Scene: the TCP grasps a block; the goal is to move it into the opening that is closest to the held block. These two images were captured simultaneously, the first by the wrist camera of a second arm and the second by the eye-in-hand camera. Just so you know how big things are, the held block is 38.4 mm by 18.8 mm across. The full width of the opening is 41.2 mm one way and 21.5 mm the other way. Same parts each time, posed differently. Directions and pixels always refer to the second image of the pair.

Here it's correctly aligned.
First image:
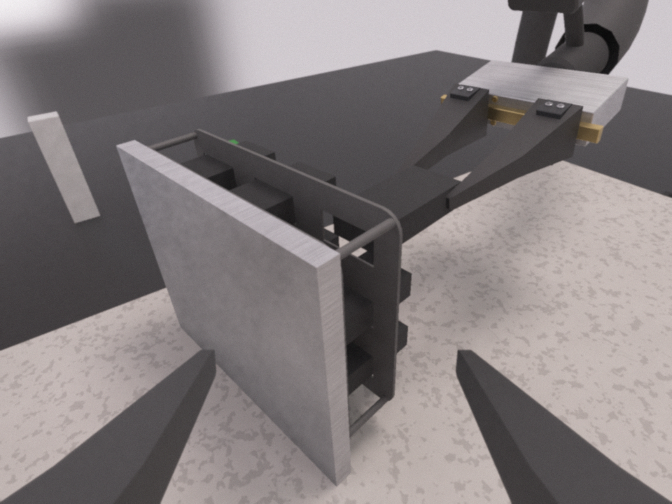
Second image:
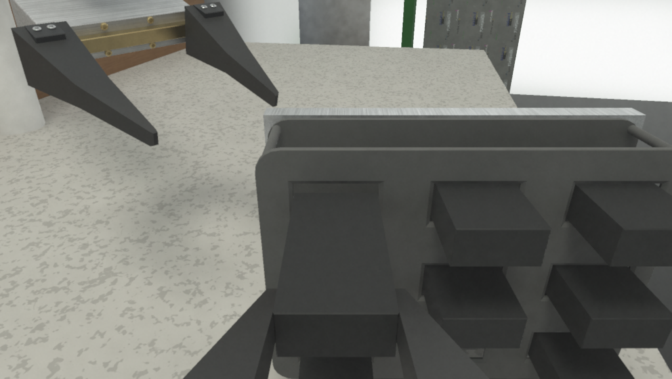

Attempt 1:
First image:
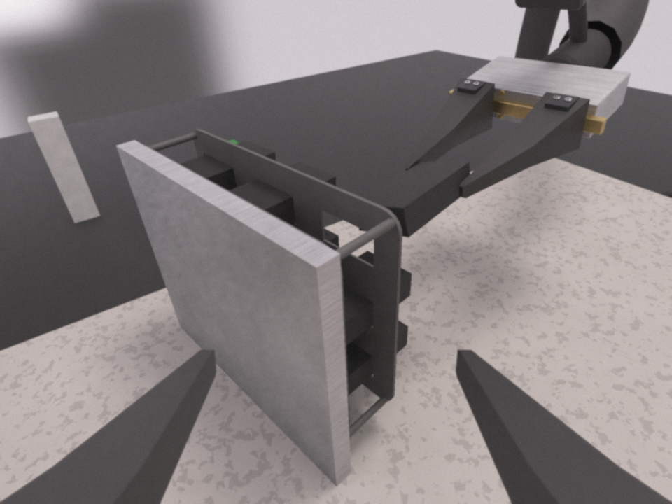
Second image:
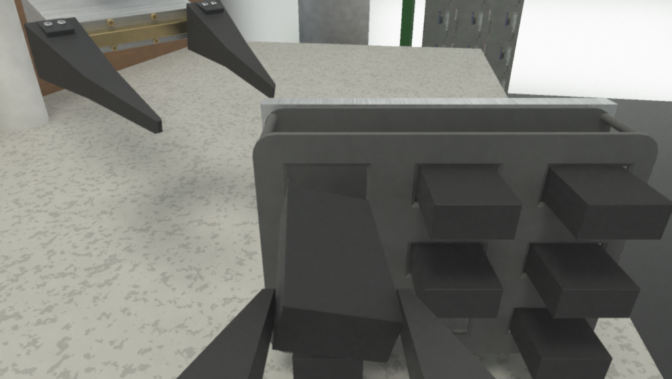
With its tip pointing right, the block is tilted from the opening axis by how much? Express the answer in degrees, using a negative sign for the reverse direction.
-5
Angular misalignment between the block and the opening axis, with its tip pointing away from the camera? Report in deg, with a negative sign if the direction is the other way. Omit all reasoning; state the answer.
0
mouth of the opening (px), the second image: (327, 185)
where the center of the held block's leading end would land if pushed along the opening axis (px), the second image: (325, 186)
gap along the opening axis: 24.5 mm

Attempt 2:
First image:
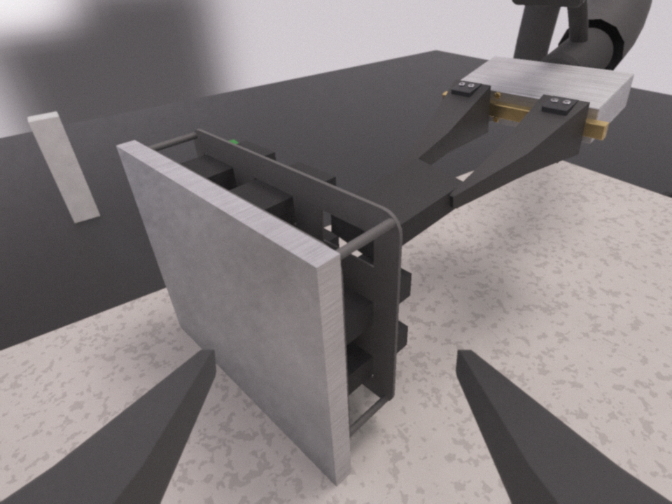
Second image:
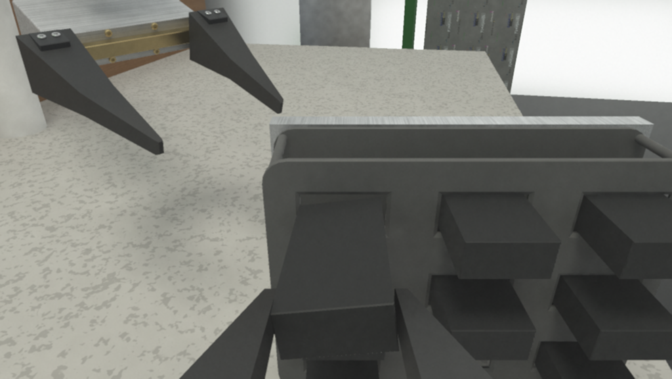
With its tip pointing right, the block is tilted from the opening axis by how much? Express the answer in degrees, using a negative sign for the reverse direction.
2
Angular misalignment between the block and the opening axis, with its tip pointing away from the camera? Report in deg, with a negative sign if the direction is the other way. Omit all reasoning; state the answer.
4
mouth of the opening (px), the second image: (343, 215)
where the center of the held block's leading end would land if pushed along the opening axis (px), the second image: (342, 216)
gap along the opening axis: 2.0 mm
